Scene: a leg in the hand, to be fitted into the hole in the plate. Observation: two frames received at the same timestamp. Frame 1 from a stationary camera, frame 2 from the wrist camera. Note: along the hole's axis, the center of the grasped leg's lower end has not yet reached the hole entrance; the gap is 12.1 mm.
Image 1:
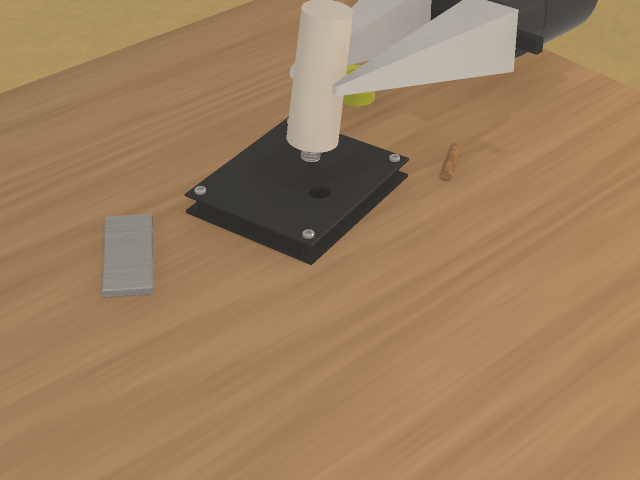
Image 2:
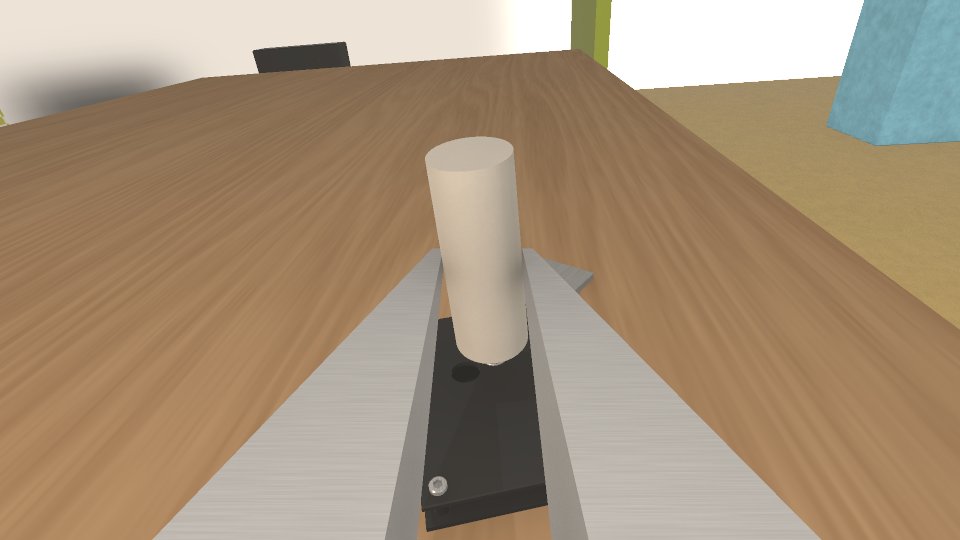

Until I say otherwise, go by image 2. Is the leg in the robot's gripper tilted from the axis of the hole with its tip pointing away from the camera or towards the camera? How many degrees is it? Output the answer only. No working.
Away, 6 degrees

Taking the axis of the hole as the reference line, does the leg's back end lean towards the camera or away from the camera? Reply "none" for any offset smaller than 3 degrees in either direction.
Towards

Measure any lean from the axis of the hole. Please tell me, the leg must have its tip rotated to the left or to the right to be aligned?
To the left.

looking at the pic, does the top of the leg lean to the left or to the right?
left

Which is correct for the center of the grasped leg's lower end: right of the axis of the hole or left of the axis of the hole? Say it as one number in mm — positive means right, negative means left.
11.4

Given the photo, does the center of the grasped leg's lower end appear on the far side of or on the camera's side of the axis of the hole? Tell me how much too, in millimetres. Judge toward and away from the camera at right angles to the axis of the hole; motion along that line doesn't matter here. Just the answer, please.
Camera's side, 6.5 mm
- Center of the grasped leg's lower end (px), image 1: (310, 157)
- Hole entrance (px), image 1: (319, 191)
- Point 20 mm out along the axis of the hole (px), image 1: (319, 157)
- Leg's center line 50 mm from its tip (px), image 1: (320, 65)
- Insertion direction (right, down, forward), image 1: [-0.01, 0.80, 0.60]
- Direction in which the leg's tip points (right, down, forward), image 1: [-0.10, 0.83, 0.55]
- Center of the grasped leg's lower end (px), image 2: (494, 356)
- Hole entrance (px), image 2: (465, 371)
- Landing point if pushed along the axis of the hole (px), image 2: (496, 380)
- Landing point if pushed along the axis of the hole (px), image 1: (310, 177)
